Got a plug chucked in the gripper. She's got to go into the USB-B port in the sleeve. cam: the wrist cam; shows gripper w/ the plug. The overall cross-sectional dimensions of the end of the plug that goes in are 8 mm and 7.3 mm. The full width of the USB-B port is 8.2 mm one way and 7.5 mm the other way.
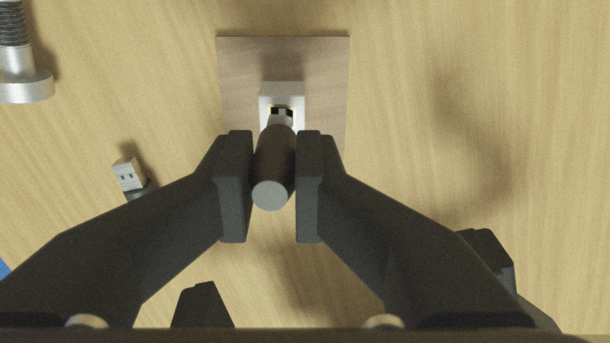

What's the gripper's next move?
It's lined up and straight, so guide it straight in.

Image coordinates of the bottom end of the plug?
(281, 125)

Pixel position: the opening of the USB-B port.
(282, 118)

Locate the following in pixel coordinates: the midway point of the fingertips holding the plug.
(275, 160)

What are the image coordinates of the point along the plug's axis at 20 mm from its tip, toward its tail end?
(276, 153)

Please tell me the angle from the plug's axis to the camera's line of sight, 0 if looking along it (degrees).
23

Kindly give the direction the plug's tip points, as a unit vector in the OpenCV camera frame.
[0.01, -0.49, 0.87]

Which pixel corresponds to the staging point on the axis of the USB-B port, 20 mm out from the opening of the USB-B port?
(278, 144)

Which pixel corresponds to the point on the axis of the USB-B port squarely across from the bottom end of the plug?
(281, 125)

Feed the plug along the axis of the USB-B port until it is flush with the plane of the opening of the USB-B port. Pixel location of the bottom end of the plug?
(281, 118)
